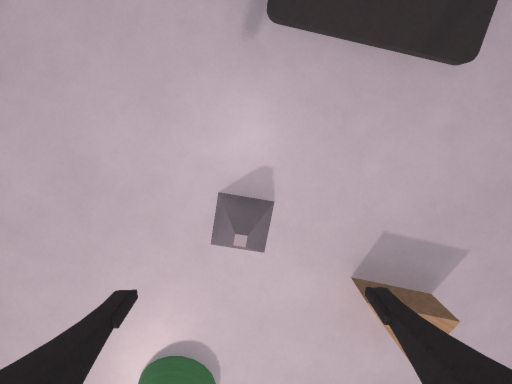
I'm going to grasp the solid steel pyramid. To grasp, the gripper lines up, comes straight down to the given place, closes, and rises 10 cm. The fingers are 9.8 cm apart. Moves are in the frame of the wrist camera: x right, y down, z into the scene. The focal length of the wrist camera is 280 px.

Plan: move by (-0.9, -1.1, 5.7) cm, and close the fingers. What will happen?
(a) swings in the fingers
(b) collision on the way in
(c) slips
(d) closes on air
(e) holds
d

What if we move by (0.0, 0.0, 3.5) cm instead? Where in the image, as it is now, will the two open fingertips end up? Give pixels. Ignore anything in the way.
(164, 270) and (340, 268)

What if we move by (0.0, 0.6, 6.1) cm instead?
(177, 269) and (328, 267)

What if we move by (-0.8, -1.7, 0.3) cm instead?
(121, 252) and (343, 250)

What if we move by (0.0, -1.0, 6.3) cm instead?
(178, 242) and (327, 241)
